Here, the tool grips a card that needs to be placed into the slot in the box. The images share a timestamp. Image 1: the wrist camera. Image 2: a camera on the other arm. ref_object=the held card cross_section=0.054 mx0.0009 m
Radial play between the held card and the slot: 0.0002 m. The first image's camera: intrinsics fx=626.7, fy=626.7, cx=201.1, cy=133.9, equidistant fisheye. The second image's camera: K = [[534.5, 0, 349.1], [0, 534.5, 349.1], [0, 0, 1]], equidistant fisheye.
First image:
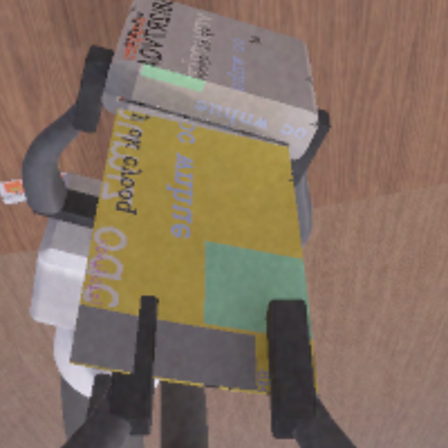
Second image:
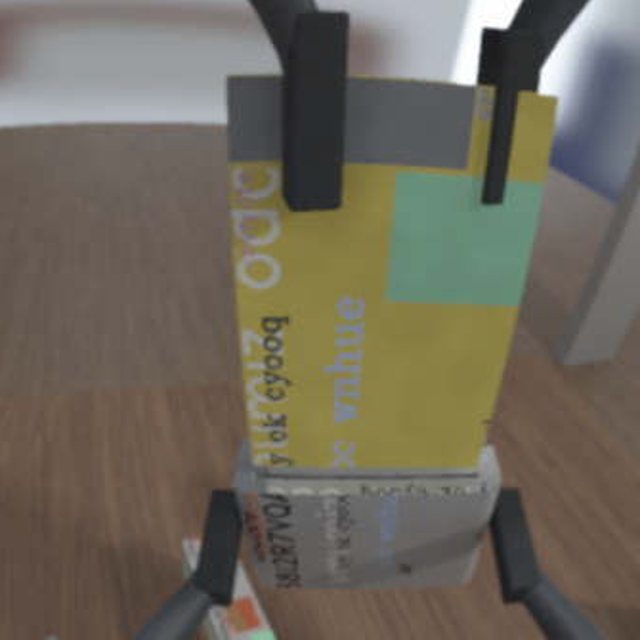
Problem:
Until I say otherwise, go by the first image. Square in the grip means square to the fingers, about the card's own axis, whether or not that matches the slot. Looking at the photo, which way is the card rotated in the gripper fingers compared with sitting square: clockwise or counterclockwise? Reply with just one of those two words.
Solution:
clockwise

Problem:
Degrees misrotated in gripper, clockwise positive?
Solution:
+14°

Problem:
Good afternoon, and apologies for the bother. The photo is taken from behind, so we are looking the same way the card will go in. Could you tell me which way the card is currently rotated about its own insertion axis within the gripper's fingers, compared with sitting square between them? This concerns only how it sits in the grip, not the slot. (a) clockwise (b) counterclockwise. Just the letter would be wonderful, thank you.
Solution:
a

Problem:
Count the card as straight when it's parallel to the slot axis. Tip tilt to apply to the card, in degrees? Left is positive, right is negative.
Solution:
-2°

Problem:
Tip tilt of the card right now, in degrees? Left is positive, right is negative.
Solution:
+2°

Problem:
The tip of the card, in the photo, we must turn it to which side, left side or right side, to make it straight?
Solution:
right
